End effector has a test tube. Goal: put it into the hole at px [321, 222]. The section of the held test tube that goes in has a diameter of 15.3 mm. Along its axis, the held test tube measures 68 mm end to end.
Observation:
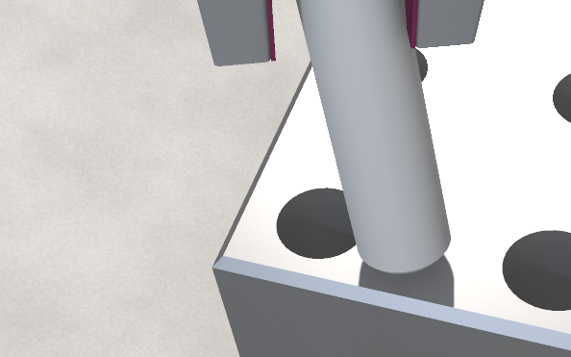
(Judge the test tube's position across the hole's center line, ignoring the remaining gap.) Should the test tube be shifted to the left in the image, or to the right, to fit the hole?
It should be shifted to the left.
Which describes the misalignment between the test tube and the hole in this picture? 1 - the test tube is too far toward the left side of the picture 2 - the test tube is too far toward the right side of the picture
2
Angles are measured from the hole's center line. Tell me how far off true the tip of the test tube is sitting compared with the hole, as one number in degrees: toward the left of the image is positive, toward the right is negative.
-4°
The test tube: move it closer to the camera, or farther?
Farther
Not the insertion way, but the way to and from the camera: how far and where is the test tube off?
9.8 mm too close to the camera
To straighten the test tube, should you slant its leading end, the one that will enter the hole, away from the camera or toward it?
away
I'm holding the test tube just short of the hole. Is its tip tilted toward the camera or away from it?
Toward the camera.
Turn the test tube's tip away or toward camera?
away
